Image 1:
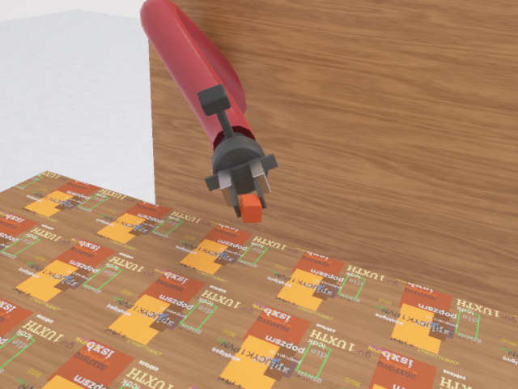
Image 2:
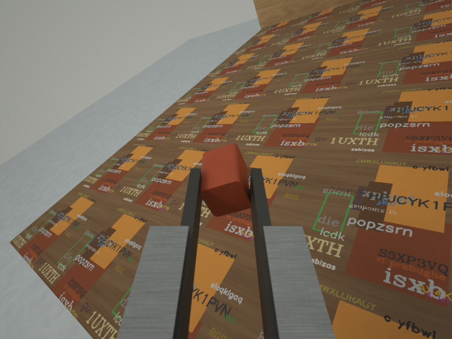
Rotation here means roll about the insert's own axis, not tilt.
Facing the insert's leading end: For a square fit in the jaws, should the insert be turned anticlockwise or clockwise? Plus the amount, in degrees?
Anticlockwise, 21°

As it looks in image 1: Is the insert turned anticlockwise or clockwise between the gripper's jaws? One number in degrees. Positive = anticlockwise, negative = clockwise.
-21
